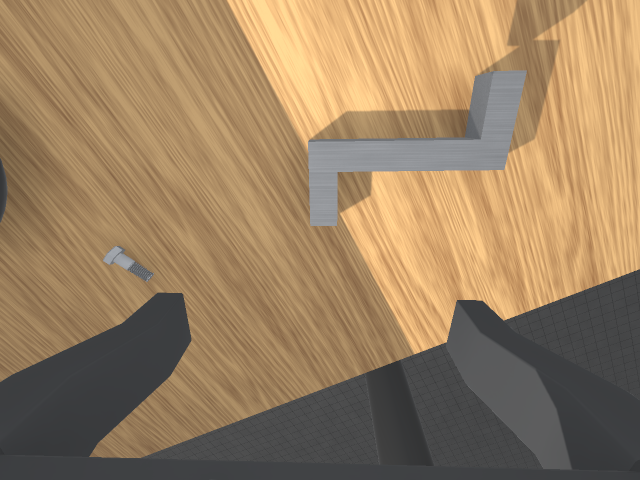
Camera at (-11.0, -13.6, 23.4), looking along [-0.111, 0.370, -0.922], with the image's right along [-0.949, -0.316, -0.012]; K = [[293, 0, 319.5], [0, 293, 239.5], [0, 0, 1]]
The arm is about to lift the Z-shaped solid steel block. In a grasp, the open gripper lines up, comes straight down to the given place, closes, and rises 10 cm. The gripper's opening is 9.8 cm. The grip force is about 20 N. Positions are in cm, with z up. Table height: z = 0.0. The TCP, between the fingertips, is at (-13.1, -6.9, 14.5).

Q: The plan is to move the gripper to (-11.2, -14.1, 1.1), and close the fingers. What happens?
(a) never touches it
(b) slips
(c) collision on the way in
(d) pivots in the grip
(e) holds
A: a
